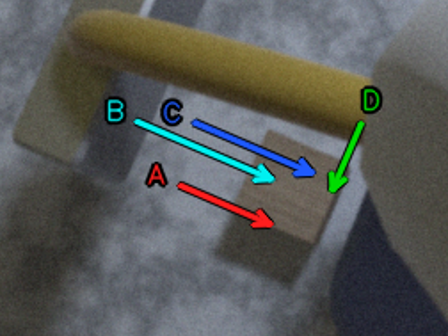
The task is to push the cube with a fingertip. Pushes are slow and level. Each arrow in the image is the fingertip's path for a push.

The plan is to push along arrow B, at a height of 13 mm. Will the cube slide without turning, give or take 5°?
Yes.

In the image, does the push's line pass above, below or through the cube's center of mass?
Through it

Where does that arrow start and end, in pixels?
From (136, 121) to (270, 178)
